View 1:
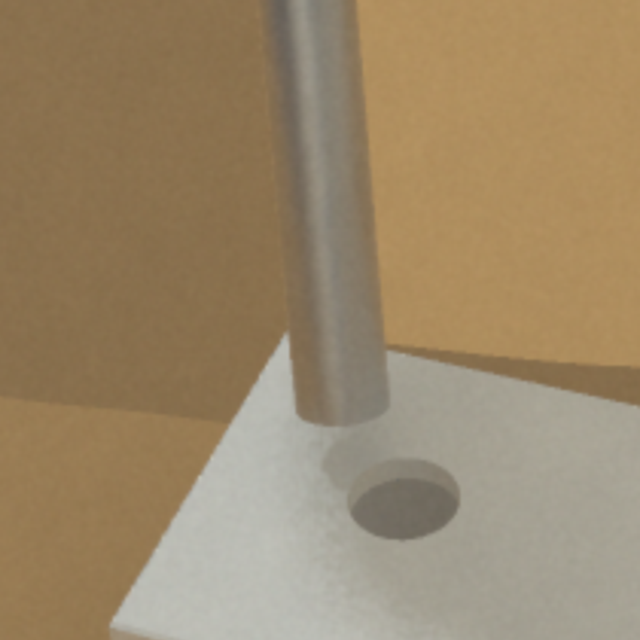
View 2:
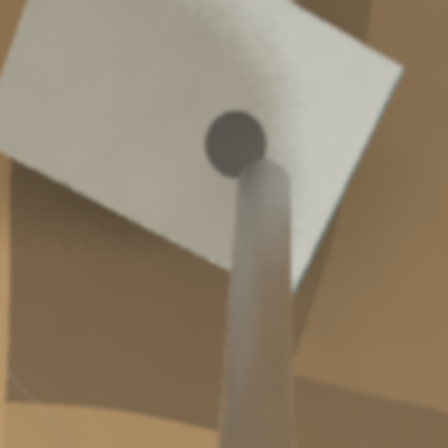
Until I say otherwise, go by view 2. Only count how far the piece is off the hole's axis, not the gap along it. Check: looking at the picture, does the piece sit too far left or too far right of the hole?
Too far right
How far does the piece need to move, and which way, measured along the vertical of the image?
6.2 mm toward the top
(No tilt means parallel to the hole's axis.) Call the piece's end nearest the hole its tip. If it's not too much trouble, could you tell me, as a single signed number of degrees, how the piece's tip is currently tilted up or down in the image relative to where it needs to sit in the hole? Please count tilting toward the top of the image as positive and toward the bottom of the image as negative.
+19°
